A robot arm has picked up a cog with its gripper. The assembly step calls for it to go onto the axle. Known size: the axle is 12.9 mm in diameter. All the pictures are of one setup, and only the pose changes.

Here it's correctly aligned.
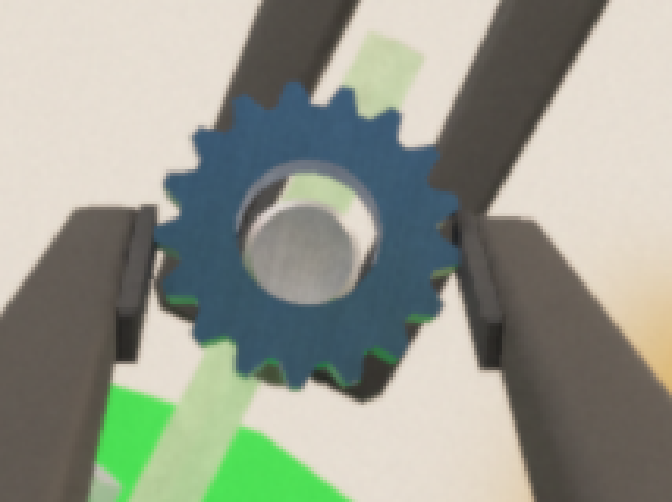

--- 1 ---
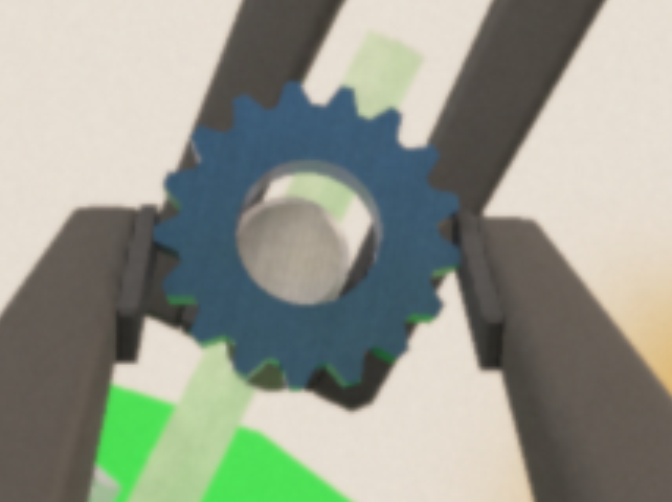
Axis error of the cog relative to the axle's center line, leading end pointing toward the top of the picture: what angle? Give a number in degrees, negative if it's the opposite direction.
0
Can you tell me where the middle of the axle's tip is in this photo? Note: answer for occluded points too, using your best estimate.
(288, 256)
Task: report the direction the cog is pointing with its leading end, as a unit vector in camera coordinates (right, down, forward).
[-0.06, 0.25, 0.97]
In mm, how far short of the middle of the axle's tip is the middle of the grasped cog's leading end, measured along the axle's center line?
Unclear from nearly end-on: roughly 0 to 17 mm. A side view would settle it.

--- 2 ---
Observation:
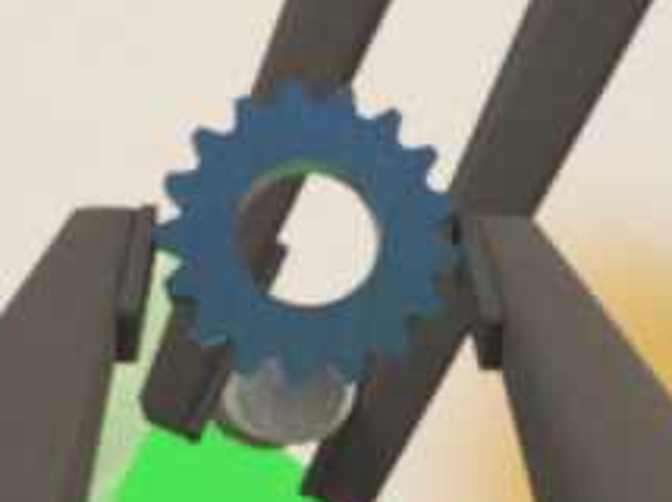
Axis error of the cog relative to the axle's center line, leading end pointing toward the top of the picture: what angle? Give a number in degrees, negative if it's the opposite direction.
-2
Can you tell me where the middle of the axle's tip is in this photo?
(296, 384)
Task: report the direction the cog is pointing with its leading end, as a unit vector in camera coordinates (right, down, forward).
[-0.06, 0.25, 0.97]
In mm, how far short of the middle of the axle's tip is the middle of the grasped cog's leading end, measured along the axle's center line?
Unclear from nearly end-on: roughly 9 to 28 mm. A side view would settle it.

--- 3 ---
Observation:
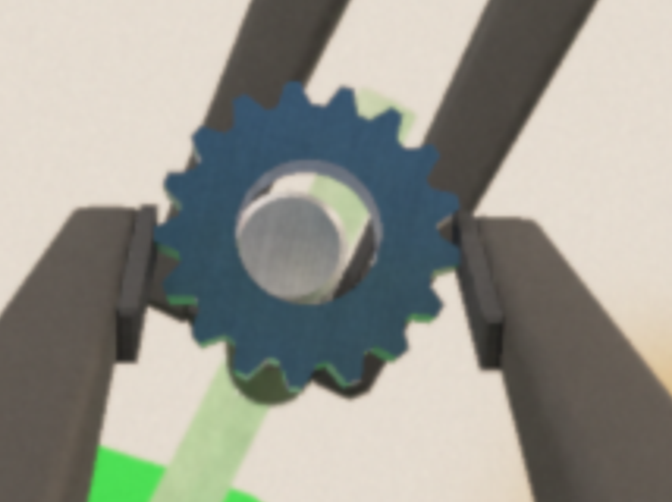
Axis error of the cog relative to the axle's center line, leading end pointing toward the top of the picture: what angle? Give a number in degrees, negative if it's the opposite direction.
2
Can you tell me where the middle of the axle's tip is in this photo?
(290, 246)
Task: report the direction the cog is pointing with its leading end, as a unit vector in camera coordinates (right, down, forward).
[-0.06, 0.25, 0.97]
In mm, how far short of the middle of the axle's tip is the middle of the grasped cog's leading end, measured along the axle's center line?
Unclear from nearly end-on: roughly 9 to 29 mm. A side view would settle it.
